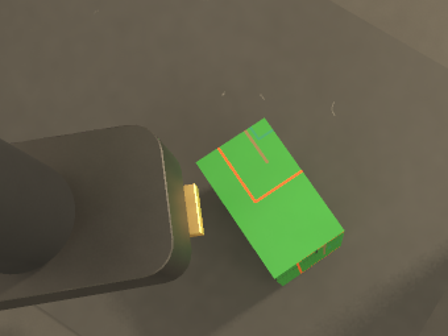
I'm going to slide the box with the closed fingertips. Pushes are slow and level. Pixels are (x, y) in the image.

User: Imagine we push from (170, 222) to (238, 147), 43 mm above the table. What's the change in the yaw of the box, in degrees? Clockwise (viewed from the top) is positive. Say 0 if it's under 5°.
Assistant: 41
